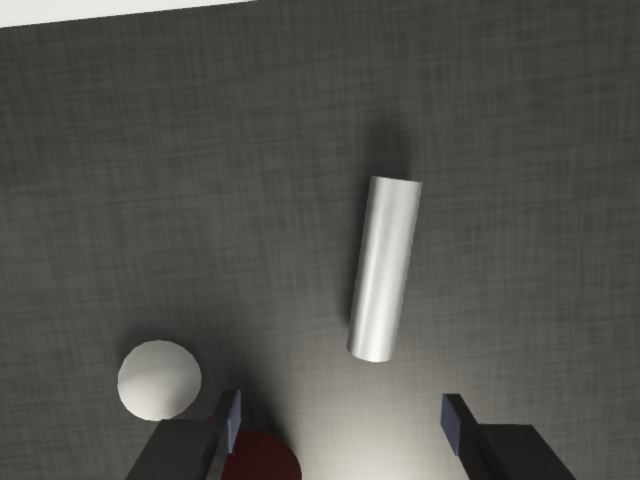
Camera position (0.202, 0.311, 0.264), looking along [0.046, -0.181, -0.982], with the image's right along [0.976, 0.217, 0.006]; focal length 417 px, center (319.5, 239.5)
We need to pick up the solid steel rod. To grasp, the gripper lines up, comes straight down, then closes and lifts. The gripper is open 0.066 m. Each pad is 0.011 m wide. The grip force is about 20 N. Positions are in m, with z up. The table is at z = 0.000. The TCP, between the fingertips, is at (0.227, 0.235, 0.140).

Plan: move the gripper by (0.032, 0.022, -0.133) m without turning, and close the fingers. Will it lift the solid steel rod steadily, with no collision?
Yes
